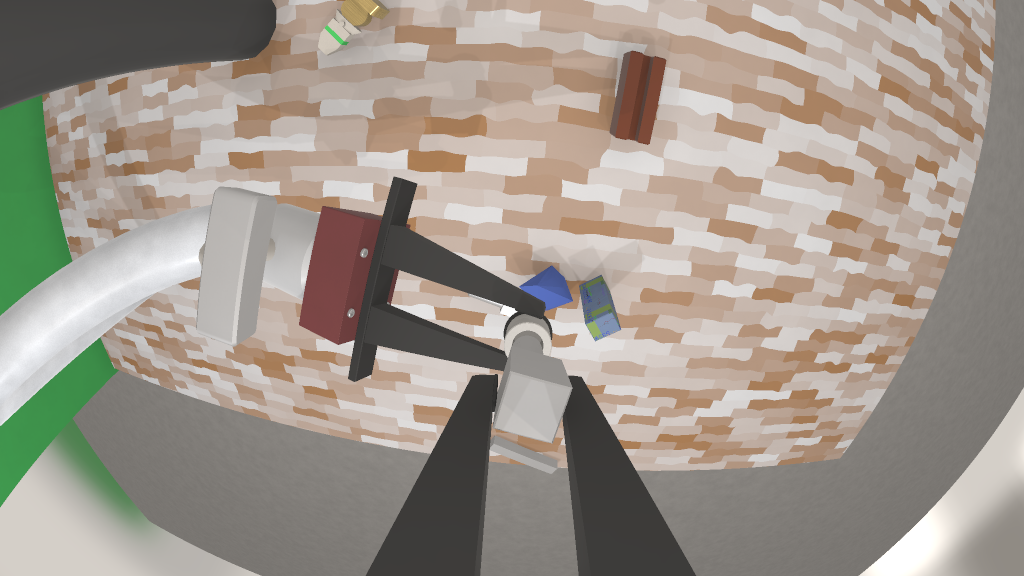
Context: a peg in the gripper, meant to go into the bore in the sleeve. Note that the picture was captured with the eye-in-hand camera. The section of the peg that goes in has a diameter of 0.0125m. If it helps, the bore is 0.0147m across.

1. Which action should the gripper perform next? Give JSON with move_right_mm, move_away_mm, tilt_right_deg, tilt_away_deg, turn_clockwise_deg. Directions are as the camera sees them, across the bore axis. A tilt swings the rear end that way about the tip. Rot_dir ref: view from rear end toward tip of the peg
{"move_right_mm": 0.4, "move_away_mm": 4.9, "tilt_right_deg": -2, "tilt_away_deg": 2, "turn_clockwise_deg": 0}
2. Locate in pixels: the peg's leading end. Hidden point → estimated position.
(526, 349)
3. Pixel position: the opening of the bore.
(527, 345)
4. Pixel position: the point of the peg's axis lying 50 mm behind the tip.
(530, 390)
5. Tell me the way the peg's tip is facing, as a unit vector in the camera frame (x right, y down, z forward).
[0.01, -0.10, 1.00]
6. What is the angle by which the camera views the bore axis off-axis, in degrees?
16°
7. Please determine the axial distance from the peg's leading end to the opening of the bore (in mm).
22.8 mm
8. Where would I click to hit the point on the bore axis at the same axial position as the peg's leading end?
(527, 360)
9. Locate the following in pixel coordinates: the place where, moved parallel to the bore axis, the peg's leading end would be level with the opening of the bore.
(527, 335)
